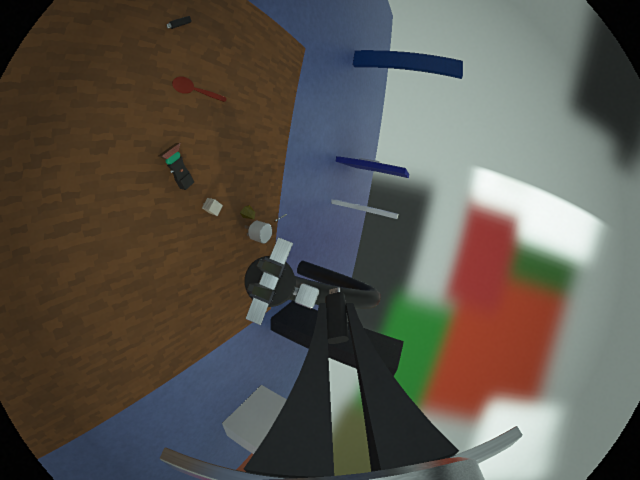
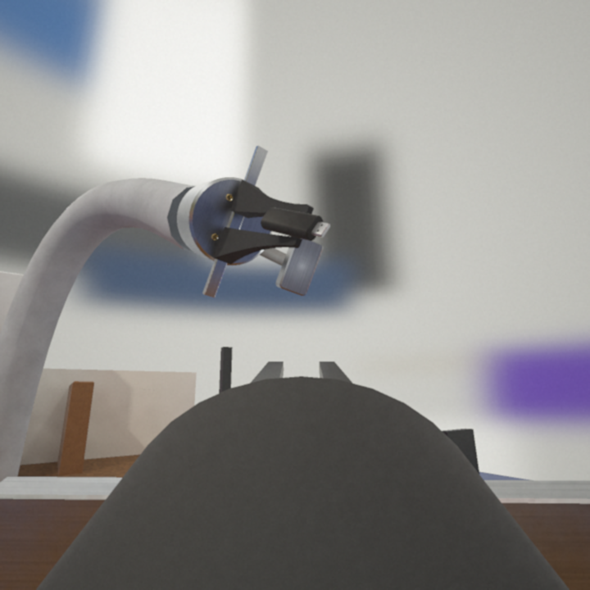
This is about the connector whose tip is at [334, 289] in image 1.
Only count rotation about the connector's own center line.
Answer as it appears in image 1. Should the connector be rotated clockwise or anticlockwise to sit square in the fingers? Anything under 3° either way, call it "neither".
Clockwise
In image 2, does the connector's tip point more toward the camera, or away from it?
Toward
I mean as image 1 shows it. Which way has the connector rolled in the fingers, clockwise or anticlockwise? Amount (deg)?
Anticlockwise, 20°
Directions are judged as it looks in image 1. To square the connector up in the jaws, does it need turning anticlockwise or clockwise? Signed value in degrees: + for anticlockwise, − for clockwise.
-20
